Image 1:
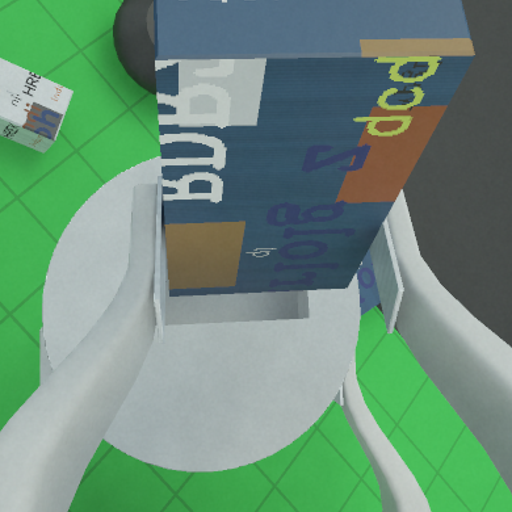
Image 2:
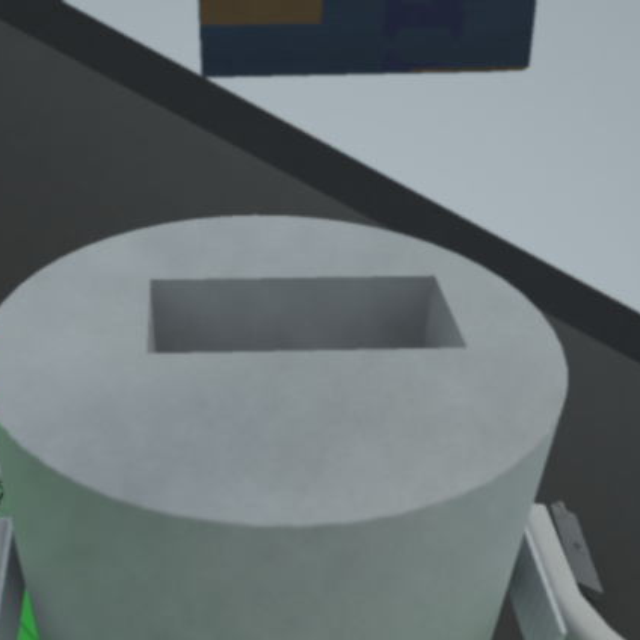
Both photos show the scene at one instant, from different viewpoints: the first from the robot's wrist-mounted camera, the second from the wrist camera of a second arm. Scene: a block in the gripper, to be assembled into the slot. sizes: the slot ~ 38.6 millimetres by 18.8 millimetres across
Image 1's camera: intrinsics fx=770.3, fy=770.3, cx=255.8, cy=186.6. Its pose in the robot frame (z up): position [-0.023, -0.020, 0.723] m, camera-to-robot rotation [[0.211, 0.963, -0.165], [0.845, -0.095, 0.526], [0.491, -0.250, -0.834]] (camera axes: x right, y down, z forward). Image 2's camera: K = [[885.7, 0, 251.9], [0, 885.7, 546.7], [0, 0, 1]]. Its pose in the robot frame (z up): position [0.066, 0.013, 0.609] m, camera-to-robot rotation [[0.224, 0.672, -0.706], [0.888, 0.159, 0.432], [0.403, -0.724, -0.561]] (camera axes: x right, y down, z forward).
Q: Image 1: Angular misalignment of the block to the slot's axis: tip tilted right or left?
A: right
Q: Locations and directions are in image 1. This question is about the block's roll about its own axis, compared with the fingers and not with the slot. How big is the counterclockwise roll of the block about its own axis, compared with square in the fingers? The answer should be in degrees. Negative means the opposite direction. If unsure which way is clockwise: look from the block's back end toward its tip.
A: 1
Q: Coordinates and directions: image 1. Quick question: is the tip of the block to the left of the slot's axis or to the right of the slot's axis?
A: right
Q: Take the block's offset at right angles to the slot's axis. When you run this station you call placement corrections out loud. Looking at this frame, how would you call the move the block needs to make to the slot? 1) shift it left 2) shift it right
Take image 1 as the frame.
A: 1
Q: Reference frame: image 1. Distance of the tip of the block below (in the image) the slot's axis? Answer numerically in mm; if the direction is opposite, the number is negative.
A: -1.9
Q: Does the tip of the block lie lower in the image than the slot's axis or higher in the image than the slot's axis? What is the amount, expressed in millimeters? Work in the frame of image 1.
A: higher, 1.9 mm
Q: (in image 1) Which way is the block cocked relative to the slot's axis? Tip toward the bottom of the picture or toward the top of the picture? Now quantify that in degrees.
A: down, 16°
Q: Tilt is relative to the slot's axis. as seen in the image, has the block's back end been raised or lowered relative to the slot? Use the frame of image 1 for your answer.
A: it's been raised.
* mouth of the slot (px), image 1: [222, 279]
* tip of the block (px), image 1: [256, 259]
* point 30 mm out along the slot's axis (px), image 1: [233, 267]
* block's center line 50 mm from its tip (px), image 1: [286, 120]
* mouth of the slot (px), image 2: [300, 311]
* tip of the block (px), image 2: [356, 74]
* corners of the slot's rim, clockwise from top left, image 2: [150, 279], [434, 275], [467, 347], [146, 353]
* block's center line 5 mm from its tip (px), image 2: [357, 20]
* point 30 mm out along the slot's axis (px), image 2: [316, 50]
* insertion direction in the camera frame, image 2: [-0.02, 0.73, 0.69]
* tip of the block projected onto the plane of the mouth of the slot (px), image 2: [335, 304]
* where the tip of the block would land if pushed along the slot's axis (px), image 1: [242, 271]
